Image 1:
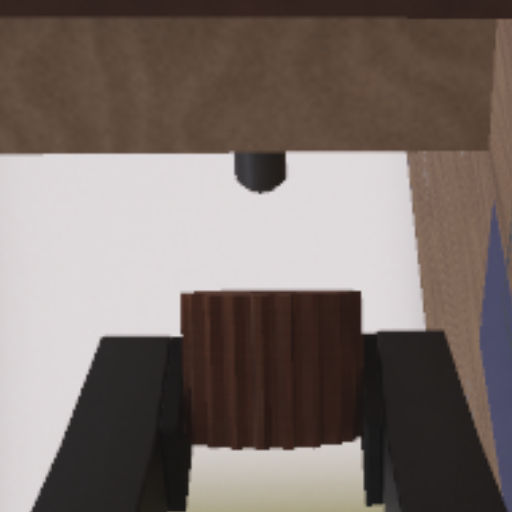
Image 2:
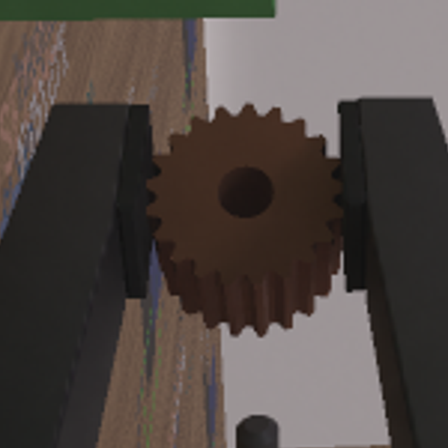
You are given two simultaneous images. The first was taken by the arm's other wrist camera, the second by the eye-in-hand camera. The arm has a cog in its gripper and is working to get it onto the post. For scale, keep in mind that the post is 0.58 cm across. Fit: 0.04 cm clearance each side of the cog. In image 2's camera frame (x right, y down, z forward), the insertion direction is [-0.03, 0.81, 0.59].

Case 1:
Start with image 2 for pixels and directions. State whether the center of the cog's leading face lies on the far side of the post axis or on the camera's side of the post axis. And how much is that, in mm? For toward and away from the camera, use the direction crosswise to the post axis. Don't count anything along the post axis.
11 mm to the far side
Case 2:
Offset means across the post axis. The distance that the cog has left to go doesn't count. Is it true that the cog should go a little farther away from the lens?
No
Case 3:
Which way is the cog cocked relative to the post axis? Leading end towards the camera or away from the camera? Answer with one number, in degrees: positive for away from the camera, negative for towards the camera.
30
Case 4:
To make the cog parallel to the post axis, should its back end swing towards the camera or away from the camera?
away
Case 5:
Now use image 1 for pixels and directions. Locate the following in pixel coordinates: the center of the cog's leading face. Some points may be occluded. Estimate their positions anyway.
(271, 291)
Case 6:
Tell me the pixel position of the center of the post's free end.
(261, 186)
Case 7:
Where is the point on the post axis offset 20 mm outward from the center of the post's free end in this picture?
(269, 333)
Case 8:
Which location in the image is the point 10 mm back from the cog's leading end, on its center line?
(273, 368)
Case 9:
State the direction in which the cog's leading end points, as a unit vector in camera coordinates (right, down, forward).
[-0.01, -0.99, -0.12]
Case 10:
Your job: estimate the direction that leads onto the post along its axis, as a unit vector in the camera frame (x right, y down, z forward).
[0.03, -0.81, -0.59]
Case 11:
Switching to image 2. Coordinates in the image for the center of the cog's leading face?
(251, 250)
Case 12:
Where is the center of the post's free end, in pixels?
(256, 423)
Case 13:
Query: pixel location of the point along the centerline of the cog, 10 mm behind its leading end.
(248, 221)
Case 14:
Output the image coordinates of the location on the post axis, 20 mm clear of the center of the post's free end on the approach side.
(251, 310)
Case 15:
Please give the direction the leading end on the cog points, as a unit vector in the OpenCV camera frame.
[-0.08, 0.41, 0.91]
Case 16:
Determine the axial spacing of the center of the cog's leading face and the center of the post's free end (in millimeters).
21
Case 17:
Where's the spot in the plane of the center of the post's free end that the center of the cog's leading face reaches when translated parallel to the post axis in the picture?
(256, 366)
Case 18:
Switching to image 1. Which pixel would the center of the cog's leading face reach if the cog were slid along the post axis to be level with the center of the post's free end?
(264, 145)
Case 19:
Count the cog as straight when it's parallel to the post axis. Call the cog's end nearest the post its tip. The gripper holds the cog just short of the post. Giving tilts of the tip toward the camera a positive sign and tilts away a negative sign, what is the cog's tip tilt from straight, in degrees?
-29°
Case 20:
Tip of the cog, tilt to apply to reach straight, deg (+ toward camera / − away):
29°
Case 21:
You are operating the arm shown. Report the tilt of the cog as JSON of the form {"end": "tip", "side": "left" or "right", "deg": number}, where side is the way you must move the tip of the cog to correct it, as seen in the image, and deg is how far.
{"end": "tip", "side": "left", "deg": 2}
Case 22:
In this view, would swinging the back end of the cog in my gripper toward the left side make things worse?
Yes
